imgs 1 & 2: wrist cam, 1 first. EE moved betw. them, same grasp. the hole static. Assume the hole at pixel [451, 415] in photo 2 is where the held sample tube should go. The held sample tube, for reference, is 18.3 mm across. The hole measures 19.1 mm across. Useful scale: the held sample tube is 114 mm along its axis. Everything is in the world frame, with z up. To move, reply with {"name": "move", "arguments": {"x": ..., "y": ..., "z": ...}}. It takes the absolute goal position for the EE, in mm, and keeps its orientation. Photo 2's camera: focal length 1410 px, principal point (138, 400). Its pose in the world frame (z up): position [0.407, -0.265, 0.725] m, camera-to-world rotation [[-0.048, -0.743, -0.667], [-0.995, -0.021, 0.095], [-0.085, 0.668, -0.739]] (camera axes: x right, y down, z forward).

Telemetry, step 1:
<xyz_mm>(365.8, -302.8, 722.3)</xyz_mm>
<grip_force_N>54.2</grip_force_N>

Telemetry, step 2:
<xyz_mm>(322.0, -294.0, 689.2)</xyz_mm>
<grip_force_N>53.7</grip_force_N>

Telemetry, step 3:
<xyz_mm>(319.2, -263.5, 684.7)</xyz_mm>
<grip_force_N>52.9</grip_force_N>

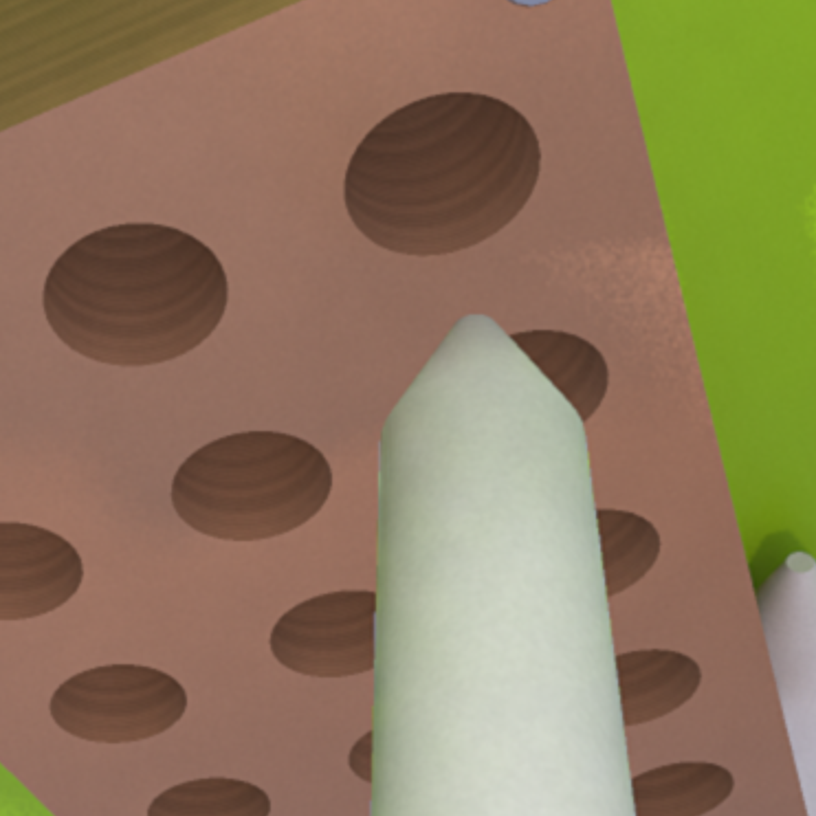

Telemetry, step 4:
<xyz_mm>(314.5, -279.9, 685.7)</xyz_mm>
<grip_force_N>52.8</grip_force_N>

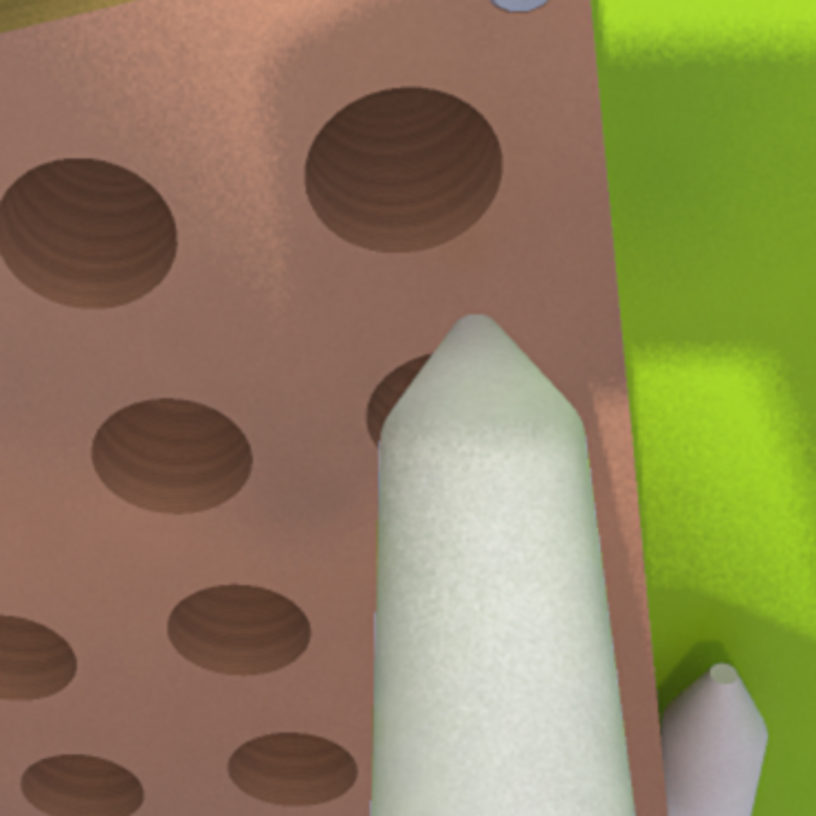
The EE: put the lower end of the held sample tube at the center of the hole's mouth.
{"name": "move", "arguments": {"x": 296.6, "y": -279.9, "z": 678.6}}

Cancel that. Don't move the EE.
{"name": "move", "arguments": {"x": 314.5, "y": -279.9, "z": 685.7}}

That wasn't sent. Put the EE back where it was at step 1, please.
{"name": "move", "arguments": {"x": 365.8, "y": -302.8, "z": 722.3}}
